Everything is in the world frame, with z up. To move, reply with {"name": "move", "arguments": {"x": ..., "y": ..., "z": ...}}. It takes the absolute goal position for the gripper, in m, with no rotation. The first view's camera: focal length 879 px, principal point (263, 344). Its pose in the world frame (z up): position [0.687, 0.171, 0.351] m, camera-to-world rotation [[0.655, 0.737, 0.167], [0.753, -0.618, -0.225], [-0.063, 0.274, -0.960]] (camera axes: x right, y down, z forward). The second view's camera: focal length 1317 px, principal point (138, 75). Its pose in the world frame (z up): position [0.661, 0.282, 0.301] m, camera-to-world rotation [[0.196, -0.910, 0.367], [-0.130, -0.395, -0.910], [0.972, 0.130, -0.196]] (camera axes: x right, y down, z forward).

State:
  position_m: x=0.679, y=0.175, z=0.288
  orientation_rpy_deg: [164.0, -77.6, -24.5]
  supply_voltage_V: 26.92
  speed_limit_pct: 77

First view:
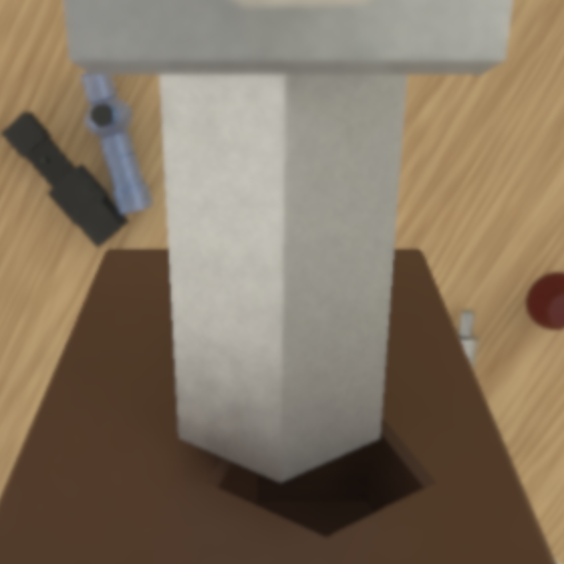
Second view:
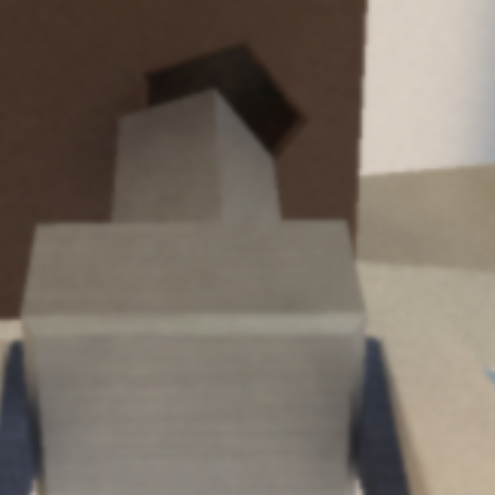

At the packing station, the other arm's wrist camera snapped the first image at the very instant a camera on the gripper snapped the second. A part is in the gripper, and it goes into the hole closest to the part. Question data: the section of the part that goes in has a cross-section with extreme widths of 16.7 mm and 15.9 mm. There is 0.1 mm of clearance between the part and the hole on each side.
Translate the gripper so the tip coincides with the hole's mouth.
{"name": "move", "arguments": {"x": 0.683, "y": 0.176, "z": 0.290}}
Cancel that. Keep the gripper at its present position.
{"name": "move", "arguments": {"x": 0.679, "y": 0.175, "z": 0.288}}
